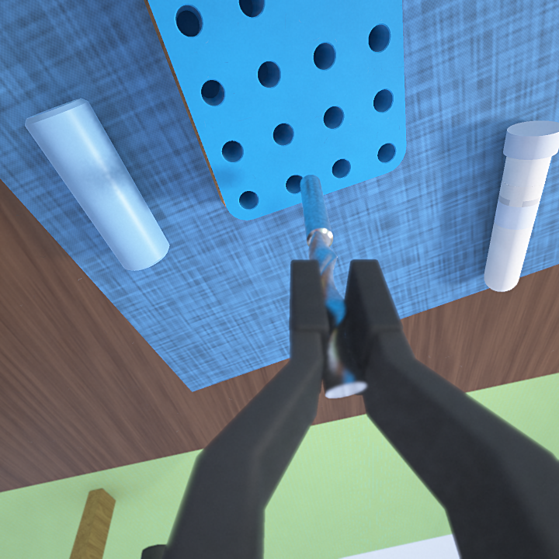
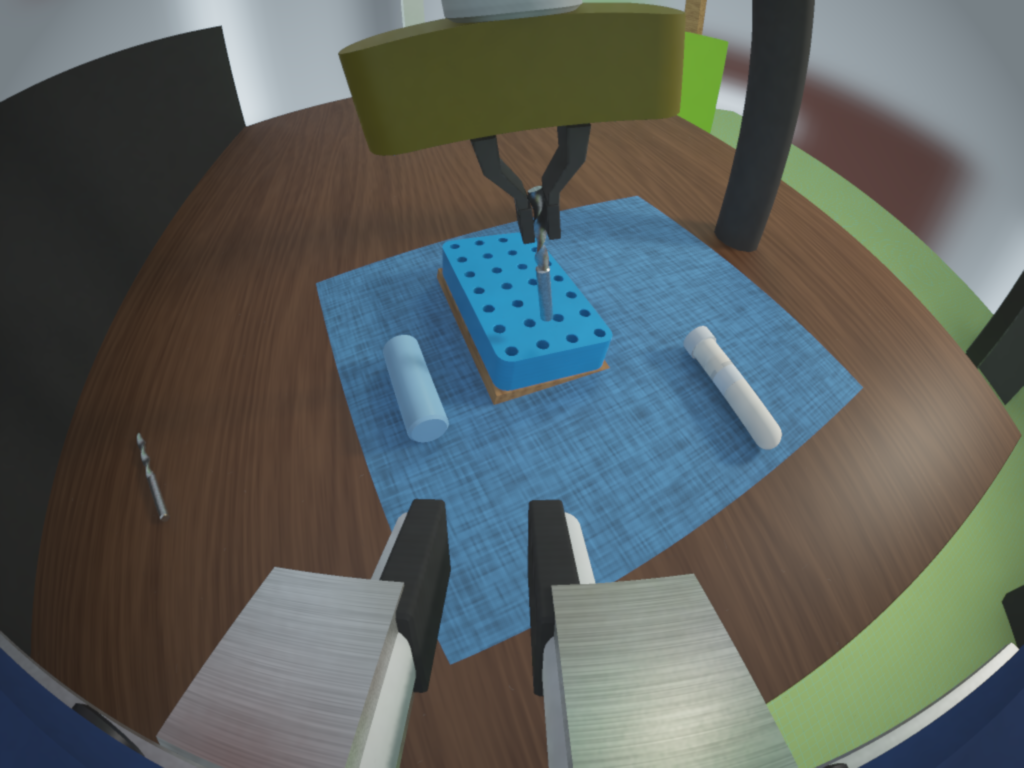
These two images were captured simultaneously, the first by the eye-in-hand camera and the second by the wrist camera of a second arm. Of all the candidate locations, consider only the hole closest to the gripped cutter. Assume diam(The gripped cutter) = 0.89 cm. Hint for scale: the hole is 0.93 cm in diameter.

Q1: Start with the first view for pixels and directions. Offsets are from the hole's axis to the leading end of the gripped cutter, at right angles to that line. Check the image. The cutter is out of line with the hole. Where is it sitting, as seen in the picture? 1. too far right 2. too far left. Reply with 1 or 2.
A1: 1
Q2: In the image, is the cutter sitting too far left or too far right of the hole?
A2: Right
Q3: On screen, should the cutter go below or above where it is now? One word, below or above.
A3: below
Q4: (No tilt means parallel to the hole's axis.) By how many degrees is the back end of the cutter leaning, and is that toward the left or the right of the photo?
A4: 12.8°, toward the left.
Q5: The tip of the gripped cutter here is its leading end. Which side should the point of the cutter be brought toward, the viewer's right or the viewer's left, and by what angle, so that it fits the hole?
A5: The viewer's left, 12.8°
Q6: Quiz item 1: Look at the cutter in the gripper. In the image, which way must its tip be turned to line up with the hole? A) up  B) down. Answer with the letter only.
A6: B
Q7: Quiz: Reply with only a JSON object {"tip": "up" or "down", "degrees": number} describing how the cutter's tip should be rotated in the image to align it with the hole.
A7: {"tip": "down", "degrees": 4.9}
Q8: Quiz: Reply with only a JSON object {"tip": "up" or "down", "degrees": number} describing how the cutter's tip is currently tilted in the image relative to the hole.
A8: {"tip": "up", "degrees": 4.9}
